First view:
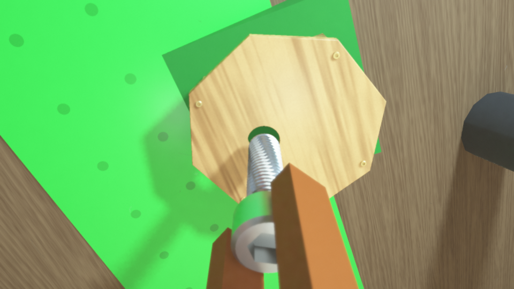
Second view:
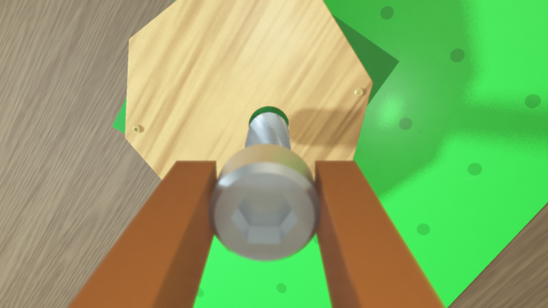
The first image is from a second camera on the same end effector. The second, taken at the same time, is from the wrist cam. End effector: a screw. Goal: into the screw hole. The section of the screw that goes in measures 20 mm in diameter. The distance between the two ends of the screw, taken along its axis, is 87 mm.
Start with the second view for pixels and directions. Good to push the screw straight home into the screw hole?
Yes. It's lined up and straight, so slide it straight in.
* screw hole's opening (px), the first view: (263, 140)
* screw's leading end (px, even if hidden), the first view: (264, 147)
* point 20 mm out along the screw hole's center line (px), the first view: (264, 156)
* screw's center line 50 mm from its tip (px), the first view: (266, 194)
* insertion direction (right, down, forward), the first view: [-0.01, -0.47, 0.88]
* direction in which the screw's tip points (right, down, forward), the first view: [-0.01, -0.46, 0.89]
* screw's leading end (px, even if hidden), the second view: (268, 131)
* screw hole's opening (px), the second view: (268, 126)
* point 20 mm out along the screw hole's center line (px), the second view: (268, 137)
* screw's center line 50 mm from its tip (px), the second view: (266, 168)
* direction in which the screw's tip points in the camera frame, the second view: [0.00, -0.33, 0.94]
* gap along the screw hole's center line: 9.0 mm
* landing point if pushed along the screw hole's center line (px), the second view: (268, 126)
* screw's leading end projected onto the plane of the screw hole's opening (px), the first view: (263, 140)
